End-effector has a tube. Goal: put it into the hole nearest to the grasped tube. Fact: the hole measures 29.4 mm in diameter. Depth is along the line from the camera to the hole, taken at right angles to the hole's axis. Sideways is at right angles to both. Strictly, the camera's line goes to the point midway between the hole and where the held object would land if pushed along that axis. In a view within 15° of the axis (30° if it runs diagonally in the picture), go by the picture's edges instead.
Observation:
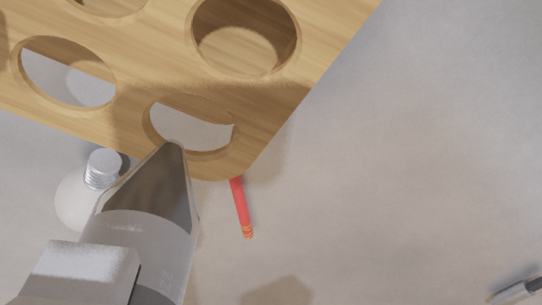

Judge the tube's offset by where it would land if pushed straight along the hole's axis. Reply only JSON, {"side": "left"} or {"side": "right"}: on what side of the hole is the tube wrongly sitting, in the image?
{"side": "left"}
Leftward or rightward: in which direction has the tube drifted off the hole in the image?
Leftward
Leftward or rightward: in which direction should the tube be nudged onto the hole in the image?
Rightward
